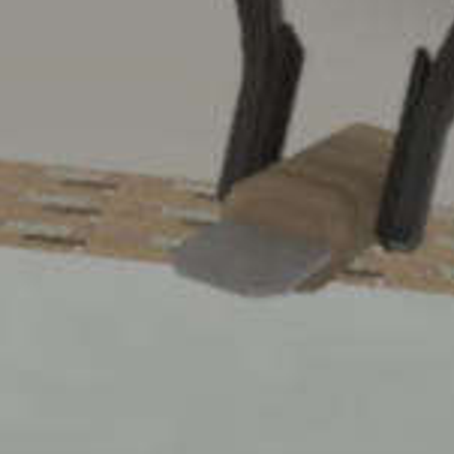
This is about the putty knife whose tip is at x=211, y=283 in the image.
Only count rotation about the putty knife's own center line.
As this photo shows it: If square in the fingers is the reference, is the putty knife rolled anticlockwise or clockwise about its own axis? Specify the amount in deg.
Clockwise, 5.7°
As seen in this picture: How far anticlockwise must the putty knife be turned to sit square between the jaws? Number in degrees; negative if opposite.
+5.7
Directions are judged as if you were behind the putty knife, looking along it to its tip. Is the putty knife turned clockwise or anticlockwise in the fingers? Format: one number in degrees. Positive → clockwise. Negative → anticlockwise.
-5.7
